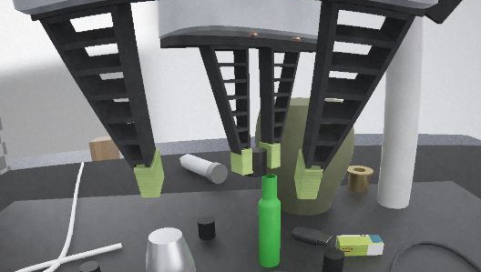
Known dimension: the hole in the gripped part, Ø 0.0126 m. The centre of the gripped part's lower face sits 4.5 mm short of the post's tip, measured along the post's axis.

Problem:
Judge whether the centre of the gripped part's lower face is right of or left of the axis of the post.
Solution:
left

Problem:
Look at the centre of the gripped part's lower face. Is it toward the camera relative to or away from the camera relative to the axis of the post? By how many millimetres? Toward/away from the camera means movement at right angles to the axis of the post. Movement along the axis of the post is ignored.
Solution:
Can't tell exactly from this view: somewhere between 10.0 mm toward and 0.0 mm. A closer look or another angle would help.
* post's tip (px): [269, 176]
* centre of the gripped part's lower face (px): [255, 173]
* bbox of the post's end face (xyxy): [261, 173, 276, 178]
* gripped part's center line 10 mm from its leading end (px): [255, 160]
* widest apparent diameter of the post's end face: 15 px
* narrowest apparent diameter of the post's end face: 5 px
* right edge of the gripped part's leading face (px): [267, 173]
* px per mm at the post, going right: 1.4
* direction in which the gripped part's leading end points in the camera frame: [0.04, 0.93, 0.36]
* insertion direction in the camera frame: [0.05, 0.93, 0.37]
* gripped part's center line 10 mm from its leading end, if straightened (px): [255, 160]
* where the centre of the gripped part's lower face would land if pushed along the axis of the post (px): [255, 179]
